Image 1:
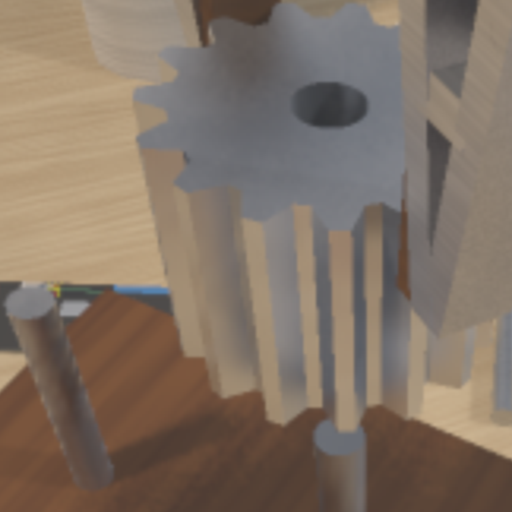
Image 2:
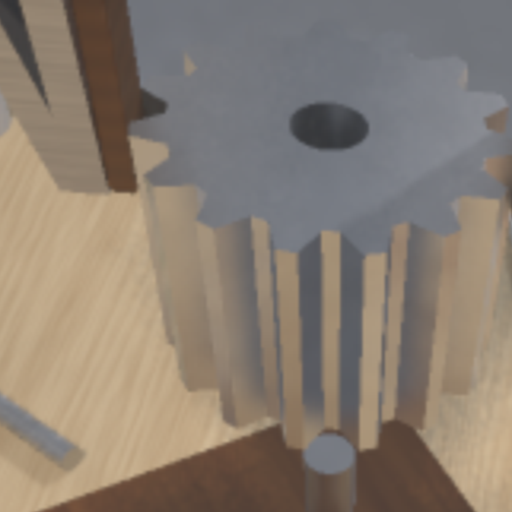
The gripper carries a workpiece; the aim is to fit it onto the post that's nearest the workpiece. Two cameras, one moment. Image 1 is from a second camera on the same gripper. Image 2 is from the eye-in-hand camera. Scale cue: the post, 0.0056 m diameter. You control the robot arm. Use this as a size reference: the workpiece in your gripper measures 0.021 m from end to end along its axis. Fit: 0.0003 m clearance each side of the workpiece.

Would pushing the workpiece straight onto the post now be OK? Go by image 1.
Yes. It's lined up and straight, so slide it straight on.
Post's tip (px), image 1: (339, 436)
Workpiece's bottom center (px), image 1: (337, 311)
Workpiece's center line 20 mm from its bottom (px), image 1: (329, 118)
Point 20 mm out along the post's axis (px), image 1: (333, 295)
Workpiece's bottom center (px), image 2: (329, 330)
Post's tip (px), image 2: (329, 453)
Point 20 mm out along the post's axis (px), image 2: (328, 315)
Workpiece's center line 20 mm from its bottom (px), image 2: (329, 139)
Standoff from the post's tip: 18 mm
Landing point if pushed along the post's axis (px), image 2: (330, 451)
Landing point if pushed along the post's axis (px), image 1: (341, 435)
